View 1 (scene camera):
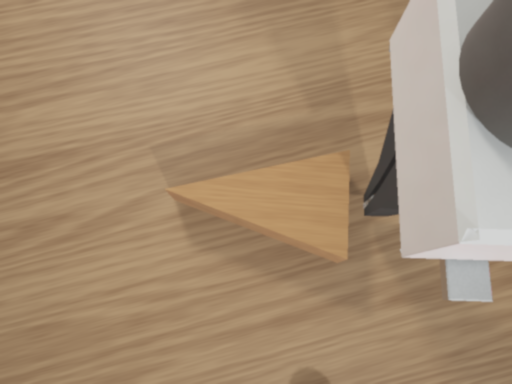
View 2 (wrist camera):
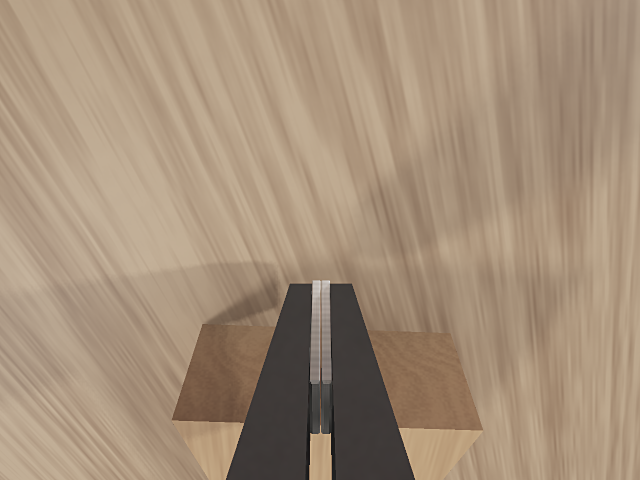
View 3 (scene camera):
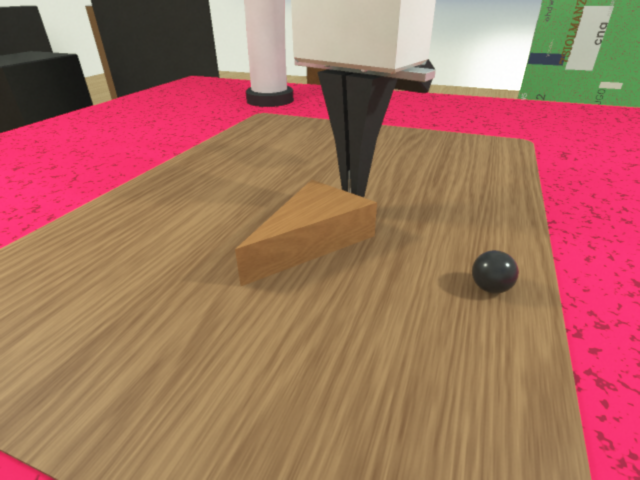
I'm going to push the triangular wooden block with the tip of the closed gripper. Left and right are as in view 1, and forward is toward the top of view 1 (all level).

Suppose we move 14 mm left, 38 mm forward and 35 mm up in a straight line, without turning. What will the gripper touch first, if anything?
Nothing
